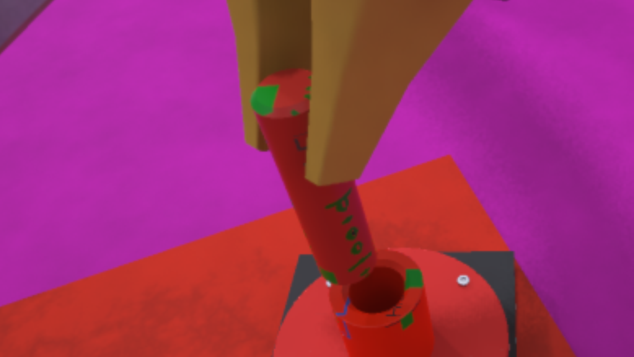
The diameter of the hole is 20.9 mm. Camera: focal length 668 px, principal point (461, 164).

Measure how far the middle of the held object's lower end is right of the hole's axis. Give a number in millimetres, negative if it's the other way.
-6.9
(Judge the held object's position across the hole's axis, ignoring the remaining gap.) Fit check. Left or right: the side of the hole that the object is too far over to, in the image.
Left
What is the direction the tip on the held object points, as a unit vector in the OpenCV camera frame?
[0.10, 0.70, 0.71]
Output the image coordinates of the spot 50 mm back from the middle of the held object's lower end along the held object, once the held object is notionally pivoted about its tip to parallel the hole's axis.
(317, 160)
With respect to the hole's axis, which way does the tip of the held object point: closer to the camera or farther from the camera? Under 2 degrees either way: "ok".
ok
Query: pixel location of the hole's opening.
(375, 285)
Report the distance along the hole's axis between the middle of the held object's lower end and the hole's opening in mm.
10.8 mm
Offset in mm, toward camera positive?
-4.4 mm
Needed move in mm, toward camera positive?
4.4 mm
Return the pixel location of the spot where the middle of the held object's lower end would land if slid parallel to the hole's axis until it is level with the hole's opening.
(354, 282)
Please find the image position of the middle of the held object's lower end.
(349, 263)
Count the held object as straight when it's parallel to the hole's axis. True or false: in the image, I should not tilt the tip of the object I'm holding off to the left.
False
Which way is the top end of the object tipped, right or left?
It's tipped left.
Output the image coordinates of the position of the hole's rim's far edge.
(369, 264)
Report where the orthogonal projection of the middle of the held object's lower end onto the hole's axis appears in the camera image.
(370, 267)
